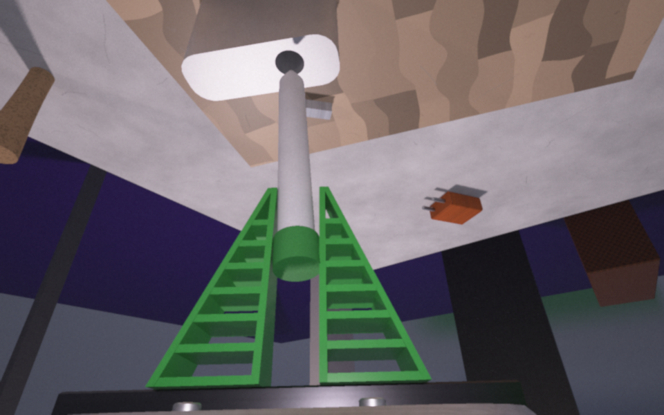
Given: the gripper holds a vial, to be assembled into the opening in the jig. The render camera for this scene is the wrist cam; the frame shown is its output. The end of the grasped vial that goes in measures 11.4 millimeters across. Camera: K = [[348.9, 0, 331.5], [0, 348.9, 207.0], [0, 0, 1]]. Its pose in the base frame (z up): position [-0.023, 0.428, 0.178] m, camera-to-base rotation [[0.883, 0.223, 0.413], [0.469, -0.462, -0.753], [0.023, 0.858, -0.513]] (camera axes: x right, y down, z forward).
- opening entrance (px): [289, 63]
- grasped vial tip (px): [291, 72]
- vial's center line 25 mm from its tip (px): [292, 102]
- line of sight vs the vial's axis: 29 deg
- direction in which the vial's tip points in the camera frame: [-0.09, -0.76, 0.64]
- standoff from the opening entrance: 10.8 mm
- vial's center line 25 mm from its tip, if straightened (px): [289, 110]
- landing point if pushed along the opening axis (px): [292, 58]
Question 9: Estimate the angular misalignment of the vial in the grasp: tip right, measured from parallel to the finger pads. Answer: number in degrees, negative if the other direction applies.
-4
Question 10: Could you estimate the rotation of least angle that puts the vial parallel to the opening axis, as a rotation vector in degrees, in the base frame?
[10, 1, 0]
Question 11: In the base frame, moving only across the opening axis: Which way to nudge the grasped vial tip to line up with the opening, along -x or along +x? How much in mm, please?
0.0 mm
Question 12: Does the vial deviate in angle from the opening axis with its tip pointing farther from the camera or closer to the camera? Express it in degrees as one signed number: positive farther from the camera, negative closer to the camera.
+10
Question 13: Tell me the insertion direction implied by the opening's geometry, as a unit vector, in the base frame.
[0.00, 0.00, -1.00]
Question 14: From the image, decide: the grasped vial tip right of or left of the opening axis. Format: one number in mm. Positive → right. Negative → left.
+1.0
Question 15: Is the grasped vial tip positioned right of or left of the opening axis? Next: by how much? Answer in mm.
1.0 mm right
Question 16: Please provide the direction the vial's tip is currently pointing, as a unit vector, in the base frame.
[0.01, -0.17, -0.98]
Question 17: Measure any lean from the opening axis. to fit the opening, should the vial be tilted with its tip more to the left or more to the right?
right
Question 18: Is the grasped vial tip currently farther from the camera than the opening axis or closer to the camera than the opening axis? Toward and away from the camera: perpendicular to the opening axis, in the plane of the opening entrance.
closer
